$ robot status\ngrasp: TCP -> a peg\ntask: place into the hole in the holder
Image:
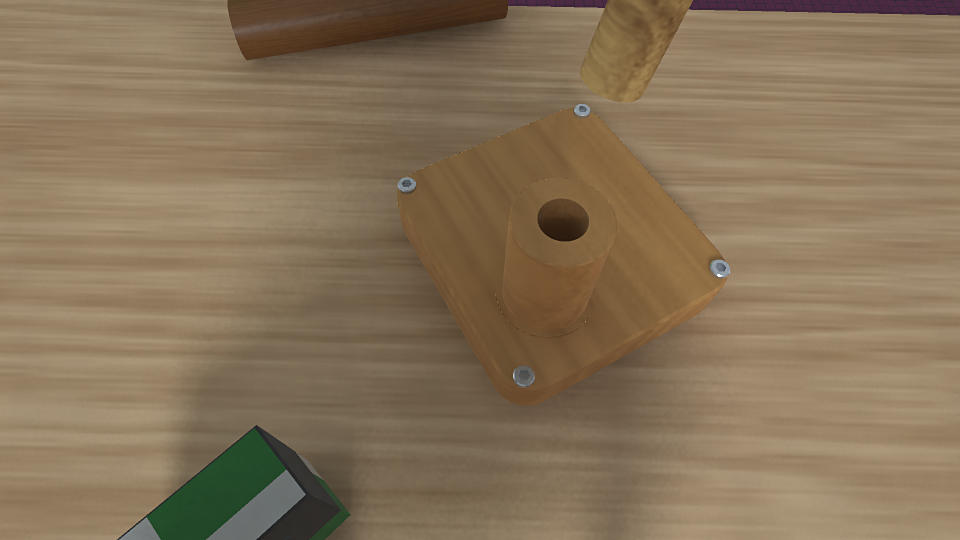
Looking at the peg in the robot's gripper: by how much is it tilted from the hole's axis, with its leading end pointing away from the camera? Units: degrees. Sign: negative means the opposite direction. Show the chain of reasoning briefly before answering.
If it were straight, the peg would be seen about 49° from end-on
It's seen about 60° from end-on
Its back end leans 60 - 49 = 11° away from the camera, so its leading end points toward the camera
Answer: -11

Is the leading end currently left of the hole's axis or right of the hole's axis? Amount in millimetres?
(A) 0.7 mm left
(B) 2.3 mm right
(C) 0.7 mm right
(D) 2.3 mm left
B

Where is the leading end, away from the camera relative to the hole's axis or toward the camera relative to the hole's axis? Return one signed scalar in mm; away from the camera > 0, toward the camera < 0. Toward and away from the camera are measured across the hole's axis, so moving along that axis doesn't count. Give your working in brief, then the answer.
Leading end at [612, 80], hole at [563, 219]
Gap along the axis ≈ 45.9 mm
Pushed straight in, it lands at [569, 231]
Its miss has a component of 10.4 px toward the camera
Scale that way ≈ 3.46 px/mm
Offset = 10.4 / 3.46 = 3.0 mm
Answer: -3.0

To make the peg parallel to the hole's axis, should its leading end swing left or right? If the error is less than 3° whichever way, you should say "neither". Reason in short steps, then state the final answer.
Leading end at [612, 80]
10 mm back along its center line: [638, 23]
If it were straight, that would be at [626, 27]
The difference has a component of 10.4 px right
At about 6.77 px/mm, that's 10.4 / 6.77 = 1.5 mm
Its back end leans asin(1.5 / 10) = 9° that way, so its leading end points left
Answer: right
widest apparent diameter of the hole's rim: 52 px
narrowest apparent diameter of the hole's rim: 42 px
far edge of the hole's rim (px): [568, 199]
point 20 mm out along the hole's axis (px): [576, 165]
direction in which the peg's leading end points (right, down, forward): [-0.21, 0.58, 0.79]
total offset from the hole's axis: 3.8 mm
